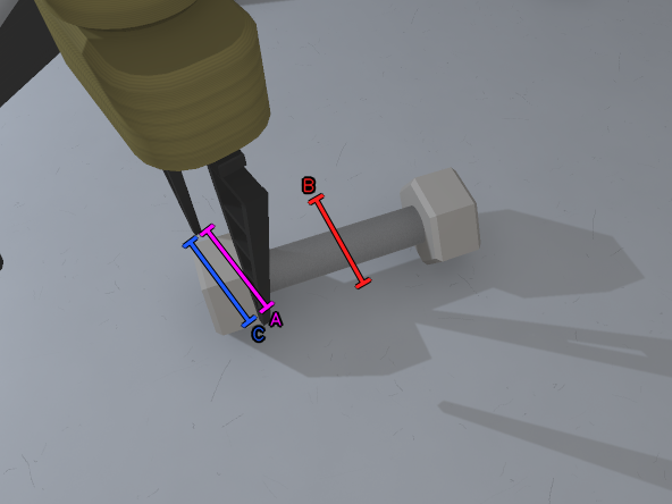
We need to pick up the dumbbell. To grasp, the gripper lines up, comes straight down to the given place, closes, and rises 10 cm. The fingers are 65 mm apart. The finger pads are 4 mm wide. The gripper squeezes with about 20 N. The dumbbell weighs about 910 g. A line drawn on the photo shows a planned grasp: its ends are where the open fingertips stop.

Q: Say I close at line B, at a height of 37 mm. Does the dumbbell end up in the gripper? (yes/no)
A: no
